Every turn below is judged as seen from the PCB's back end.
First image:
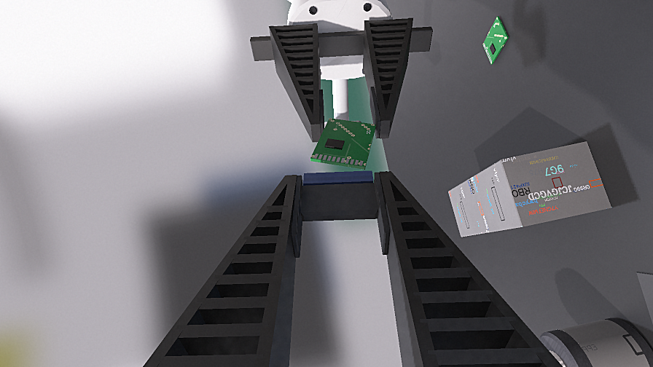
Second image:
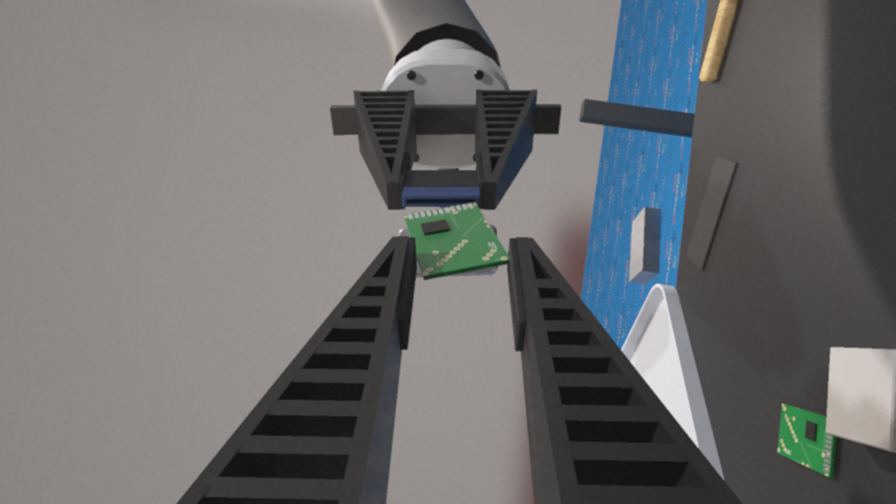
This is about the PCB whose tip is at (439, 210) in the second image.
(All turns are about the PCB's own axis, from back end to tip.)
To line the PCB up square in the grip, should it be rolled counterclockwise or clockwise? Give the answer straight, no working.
Clockwise
